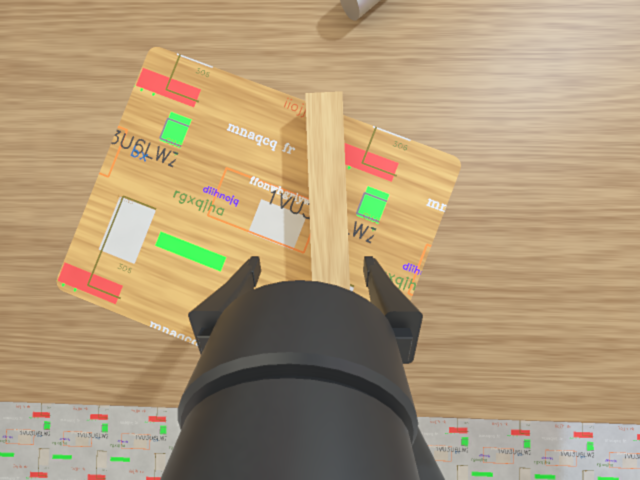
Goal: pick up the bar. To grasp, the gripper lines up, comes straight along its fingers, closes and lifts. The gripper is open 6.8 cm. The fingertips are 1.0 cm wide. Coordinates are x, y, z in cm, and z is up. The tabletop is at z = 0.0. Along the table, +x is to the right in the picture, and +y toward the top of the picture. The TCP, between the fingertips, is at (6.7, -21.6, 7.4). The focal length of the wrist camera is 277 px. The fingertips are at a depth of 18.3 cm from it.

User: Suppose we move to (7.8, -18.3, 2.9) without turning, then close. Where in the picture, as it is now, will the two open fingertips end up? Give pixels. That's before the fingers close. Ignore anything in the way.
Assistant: (287, 220) and (369, 219)

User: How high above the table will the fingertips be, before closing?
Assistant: 2.9 cm

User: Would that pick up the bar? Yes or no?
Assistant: No
